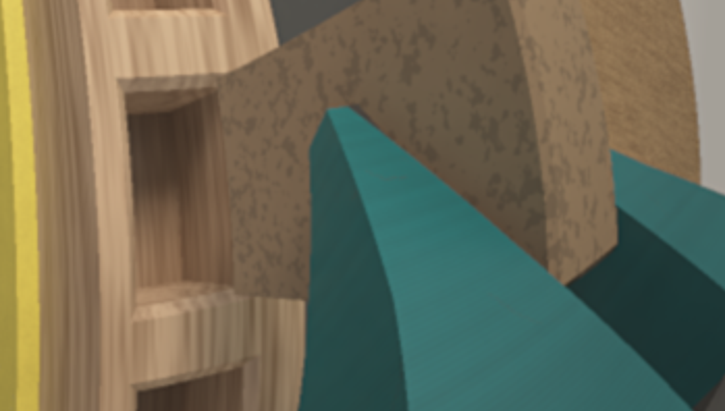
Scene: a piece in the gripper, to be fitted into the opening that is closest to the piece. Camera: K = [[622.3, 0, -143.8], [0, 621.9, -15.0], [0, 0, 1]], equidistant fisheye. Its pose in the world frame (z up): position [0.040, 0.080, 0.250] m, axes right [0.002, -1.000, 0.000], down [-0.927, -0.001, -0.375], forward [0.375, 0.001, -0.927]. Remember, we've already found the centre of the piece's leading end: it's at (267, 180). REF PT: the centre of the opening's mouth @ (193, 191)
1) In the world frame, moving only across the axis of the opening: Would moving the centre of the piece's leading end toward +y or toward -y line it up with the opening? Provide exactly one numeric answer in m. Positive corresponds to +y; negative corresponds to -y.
0.0004

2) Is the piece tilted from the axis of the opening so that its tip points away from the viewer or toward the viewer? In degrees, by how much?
0°

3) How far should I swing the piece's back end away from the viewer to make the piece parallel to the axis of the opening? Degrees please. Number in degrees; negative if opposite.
0

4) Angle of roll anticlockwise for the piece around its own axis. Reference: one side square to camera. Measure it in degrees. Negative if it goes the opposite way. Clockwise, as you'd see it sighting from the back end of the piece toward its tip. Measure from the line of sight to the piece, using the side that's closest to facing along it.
-1

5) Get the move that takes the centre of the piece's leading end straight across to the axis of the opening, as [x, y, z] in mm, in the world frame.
[0.3, 0.4, 0.0]

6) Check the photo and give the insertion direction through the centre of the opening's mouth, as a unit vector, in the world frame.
[0.00, 0.00, -1.00]

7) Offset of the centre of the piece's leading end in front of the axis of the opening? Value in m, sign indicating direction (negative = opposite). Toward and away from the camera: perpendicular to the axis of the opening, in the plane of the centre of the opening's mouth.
-0.0004
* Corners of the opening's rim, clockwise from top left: (128, 89), (232, 83), (250, 286), (142, 308)
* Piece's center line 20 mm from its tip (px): (368, 157)
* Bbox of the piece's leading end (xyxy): [218, 79, 307, 287]
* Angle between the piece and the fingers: 49°
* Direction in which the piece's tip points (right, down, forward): [0.00, 0.38, 0.93]
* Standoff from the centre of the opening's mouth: 0.0199 m
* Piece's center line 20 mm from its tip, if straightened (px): (368, 157)
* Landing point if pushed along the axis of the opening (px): (196, 193)
